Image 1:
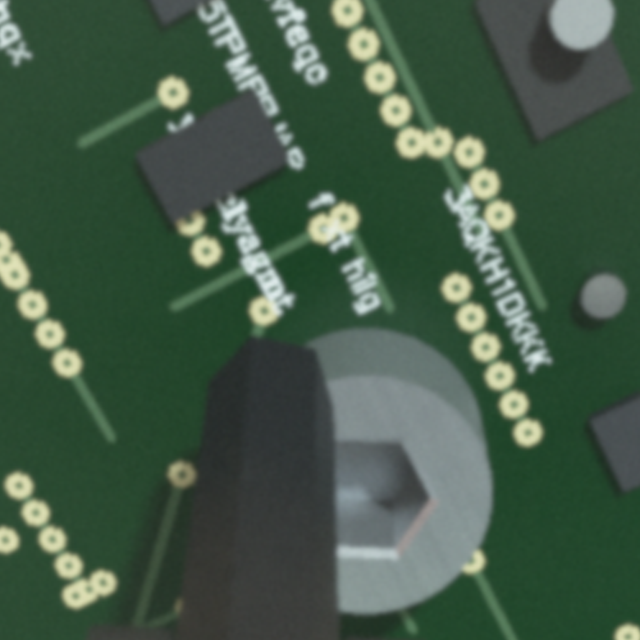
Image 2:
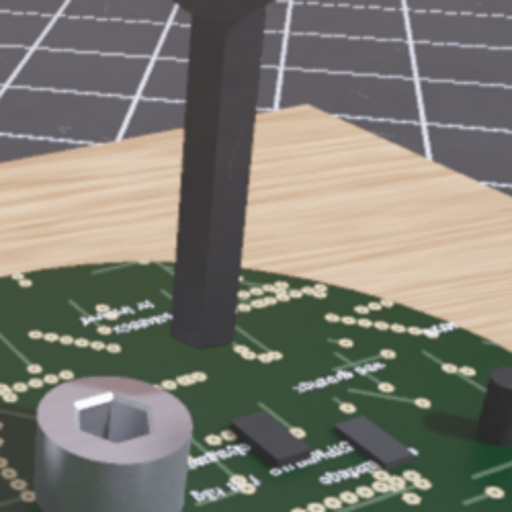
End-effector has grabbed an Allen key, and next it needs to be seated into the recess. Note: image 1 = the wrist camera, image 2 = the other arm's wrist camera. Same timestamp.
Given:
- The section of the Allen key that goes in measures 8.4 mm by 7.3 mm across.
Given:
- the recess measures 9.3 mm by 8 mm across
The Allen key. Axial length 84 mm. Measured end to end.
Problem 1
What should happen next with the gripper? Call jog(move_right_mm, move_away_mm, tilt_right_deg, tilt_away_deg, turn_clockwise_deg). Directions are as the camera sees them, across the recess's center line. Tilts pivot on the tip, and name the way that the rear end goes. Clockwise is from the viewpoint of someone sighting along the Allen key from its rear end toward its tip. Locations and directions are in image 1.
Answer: jog(6.6, 10.2, -1, -2, -11)
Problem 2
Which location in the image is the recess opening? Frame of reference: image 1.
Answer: (365, 497)
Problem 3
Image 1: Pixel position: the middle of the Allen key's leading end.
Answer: (271, 392)
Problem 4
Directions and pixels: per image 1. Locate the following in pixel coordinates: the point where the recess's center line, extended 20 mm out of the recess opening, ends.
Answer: (368, 614)
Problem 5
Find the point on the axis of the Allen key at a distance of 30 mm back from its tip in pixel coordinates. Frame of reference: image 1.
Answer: (261, 593)
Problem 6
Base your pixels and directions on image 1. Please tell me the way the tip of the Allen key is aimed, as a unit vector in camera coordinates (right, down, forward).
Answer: [0.01, -0.52, 0.85]
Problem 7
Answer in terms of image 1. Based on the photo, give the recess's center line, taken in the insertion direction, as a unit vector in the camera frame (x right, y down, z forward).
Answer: [0.02, -0.49, 0.87]
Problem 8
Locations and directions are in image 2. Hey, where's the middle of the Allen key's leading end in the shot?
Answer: (202, 333)
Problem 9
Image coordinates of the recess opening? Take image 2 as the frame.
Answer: (114, 417)
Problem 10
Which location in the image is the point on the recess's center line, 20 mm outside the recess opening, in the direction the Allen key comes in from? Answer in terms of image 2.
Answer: (127, 265)
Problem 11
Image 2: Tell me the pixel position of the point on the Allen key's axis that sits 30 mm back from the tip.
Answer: (222, 91)
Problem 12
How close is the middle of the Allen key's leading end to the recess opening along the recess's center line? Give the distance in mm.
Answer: 7.9 mm
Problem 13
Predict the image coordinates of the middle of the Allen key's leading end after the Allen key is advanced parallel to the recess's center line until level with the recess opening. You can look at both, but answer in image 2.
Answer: (195, 389)
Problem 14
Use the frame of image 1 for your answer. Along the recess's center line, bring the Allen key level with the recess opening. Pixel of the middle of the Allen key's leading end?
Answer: (275, 355)
